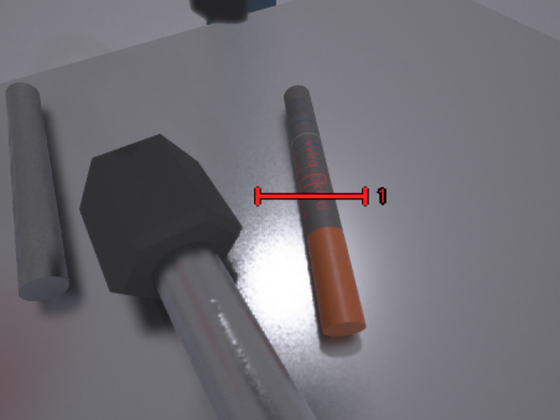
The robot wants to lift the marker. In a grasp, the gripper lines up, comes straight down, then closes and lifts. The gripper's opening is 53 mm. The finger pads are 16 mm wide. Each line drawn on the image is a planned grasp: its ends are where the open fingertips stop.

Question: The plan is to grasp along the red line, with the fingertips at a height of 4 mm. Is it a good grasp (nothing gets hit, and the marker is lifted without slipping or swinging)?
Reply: Yes.
